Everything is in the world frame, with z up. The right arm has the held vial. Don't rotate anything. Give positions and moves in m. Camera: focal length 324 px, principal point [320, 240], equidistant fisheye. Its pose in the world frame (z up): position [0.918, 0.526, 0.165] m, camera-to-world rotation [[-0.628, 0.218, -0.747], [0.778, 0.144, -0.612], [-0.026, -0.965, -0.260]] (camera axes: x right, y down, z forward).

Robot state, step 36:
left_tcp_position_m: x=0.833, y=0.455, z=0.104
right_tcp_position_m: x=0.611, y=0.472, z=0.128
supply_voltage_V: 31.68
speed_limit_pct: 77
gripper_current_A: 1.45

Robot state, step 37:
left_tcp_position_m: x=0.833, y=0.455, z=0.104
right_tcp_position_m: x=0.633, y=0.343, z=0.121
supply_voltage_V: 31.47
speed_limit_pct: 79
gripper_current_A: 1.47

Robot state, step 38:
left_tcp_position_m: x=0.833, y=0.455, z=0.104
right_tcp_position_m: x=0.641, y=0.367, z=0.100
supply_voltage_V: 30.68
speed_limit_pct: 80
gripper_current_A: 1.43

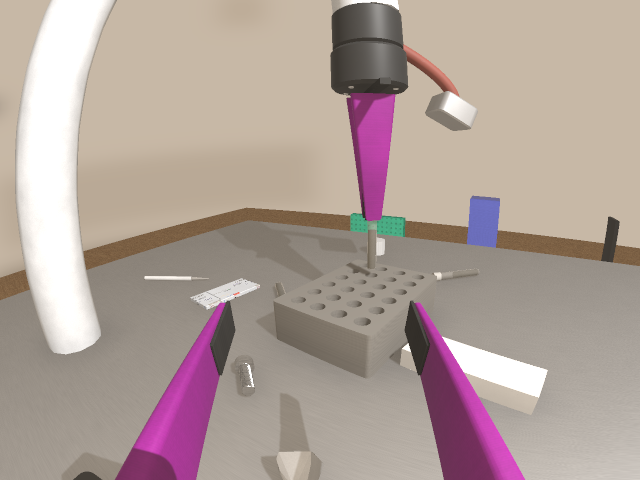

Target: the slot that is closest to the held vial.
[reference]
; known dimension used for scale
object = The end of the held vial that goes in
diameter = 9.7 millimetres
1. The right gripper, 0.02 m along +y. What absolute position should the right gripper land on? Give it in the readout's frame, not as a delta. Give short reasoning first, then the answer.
Now at x=0.641, y=0.367, z=0.100
Move by x=0.000, y=0.020, z=0.000
x: 0.641 + 0.000 = 0.641
y: 0.367 + 0.020 = 0.387
z: 0.100 + 0.000 = 0.100
Final answer: x=0.641, y=0.387, z=0.100
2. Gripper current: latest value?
1.43 A
